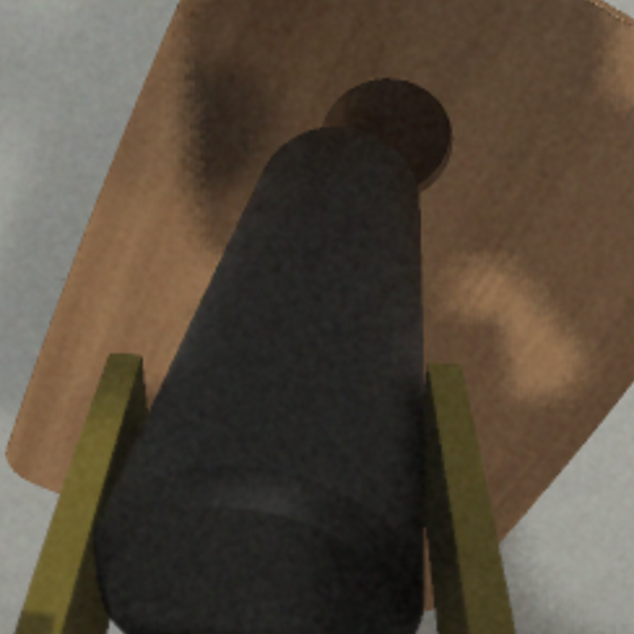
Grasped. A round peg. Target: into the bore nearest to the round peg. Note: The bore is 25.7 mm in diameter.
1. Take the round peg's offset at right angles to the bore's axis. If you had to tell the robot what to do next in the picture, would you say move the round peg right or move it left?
I'd say move it right.
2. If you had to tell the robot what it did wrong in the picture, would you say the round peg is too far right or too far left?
I'd say it's too far left.
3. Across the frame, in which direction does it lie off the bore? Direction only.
left
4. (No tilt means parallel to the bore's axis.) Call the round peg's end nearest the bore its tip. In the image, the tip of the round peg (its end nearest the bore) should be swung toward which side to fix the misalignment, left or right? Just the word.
left
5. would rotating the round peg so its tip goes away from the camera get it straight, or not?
no
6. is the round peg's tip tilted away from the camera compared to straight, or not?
yes
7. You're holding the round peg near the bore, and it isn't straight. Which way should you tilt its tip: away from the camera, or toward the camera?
toward
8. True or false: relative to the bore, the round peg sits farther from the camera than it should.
False
